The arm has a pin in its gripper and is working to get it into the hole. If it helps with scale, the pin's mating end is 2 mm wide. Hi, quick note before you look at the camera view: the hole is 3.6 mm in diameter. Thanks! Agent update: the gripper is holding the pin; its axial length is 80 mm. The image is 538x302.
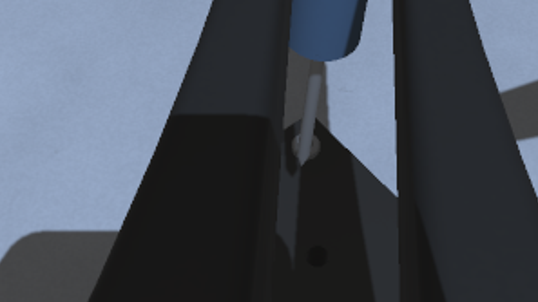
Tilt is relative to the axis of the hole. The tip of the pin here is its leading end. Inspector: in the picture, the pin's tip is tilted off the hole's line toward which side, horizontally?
Left
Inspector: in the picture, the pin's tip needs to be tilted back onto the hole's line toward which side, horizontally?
Right
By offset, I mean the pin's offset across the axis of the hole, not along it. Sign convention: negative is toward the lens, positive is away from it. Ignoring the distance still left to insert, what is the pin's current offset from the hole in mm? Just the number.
8.1
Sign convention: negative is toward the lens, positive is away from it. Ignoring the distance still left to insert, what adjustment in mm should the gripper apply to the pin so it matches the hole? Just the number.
-8.1
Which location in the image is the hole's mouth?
(317, 255)
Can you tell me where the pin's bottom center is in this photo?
(301, 165)
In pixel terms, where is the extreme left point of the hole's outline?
(305, 255)
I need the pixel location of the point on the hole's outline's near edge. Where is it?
(317, 266)
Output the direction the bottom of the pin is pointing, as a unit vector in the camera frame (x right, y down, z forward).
[-0.13, 0.77, 0.63]
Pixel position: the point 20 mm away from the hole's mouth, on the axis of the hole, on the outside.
(322, 179)
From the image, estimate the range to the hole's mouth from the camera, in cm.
17.2 cm
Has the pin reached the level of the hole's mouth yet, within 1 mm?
no
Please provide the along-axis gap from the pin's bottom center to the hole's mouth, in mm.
12.0 mm
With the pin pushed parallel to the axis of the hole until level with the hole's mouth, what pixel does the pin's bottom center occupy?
(299, 210)
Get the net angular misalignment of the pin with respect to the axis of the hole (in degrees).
4°
